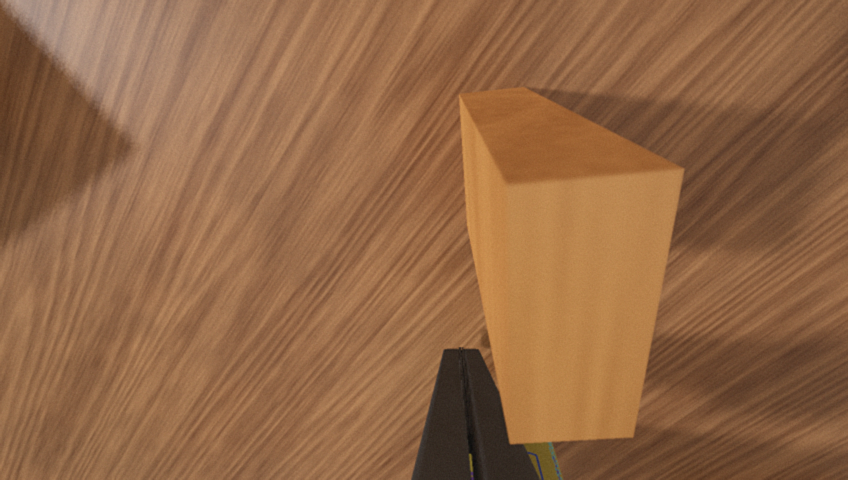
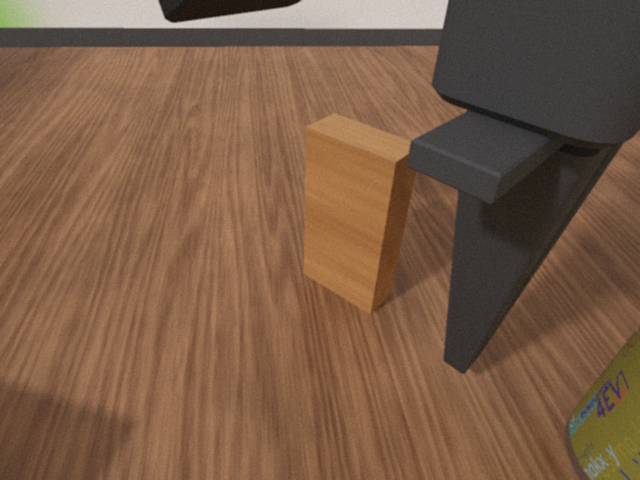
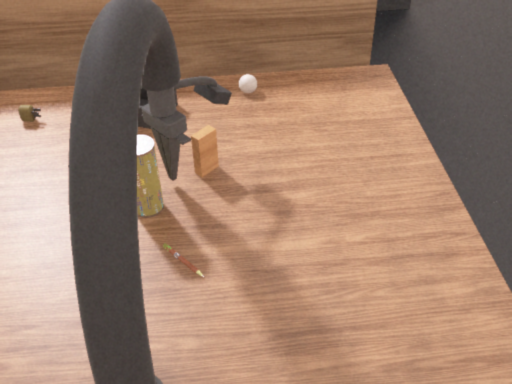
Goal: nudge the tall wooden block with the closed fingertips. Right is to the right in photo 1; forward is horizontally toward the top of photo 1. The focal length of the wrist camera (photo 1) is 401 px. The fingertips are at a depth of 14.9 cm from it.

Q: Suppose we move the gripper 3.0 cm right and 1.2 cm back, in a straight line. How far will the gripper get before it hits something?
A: All the way

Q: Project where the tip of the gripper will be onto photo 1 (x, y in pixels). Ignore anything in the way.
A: (538, 379)

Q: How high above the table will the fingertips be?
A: 1.3 cm
